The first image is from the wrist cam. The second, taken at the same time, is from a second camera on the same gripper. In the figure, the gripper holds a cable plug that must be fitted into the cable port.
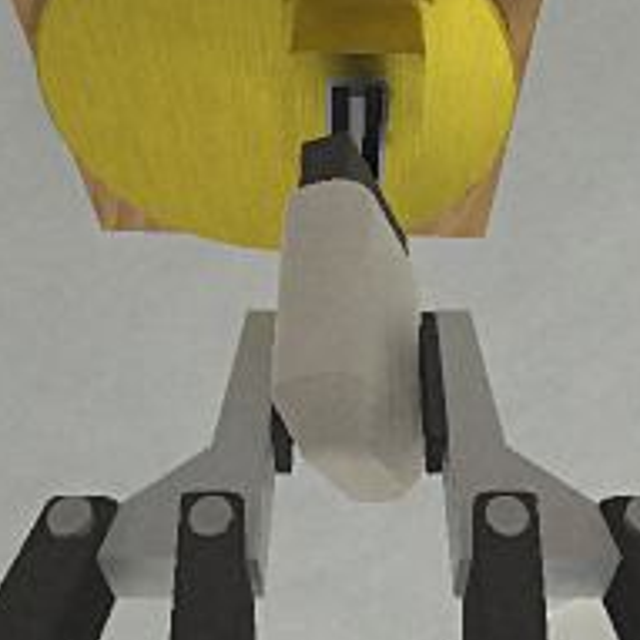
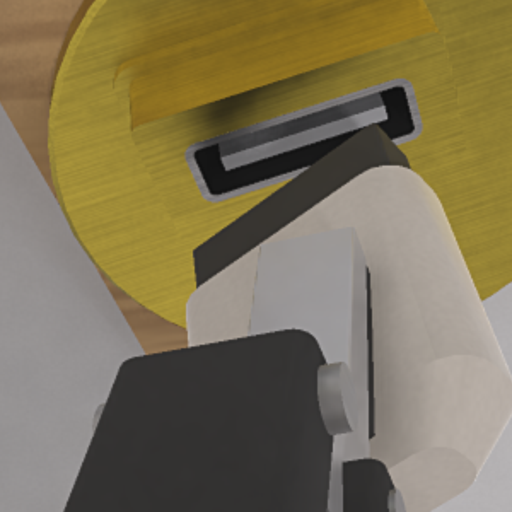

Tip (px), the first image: [358, 195]
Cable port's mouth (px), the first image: [355, 149]
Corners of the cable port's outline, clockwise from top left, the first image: [331, 84], [383, 85], [376, 204], [332, 203]
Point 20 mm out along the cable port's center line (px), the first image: [354, 240]
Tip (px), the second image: [298, 204]
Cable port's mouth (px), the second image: [305, 141]
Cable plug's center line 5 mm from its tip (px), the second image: [304, 229]
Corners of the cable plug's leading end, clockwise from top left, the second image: [190, 250], [373, 119], [408, 158], [229, 282]
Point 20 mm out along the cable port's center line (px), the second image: [331, 236]
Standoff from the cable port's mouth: 13 mm
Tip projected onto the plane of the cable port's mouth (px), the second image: [283, 145]
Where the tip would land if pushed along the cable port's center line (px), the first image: [358, 137]
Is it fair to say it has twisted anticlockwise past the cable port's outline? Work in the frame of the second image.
Yes
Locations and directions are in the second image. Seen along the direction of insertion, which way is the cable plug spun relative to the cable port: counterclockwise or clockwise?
It's spun counterclockwise.
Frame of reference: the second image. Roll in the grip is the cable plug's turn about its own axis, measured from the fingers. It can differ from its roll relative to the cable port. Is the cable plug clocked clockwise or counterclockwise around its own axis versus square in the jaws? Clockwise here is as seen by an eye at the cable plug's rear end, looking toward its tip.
Counterclockwise
